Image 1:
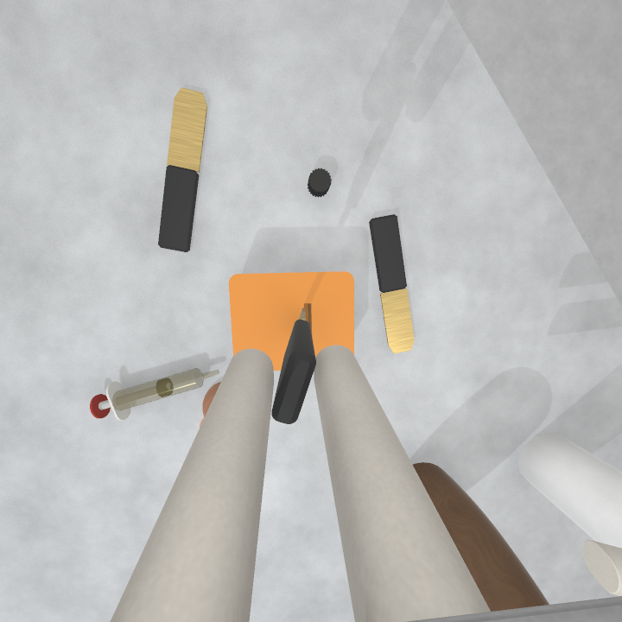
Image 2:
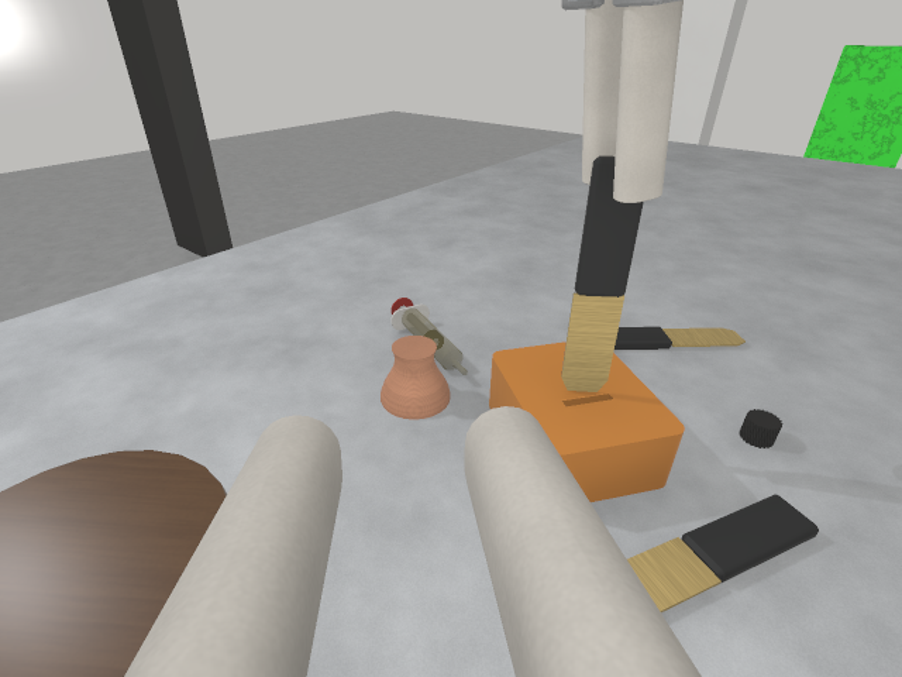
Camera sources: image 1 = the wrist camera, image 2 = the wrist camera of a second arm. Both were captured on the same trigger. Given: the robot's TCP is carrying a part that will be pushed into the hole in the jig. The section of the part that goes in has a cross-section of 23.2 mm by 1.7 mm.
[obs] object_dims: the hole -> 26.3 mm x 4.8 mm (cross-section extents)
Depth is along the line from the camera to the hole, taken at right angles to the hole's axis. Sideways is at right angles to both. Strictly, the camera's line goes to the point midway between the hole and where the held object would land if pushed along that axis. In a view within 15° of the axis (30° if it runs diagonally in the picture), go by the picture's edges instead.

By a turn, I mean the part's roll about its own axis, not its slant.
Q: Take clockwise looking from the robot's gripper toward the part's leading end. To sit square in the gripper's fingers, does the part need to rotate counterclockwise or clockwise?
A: counterclockwise
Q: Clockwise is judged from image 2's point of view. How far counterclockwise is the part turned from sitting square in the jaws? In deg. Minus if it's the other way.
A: -19.4
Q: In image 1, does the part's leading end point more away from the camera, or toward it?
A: away
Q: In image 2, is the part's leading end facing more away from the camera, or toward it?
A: away
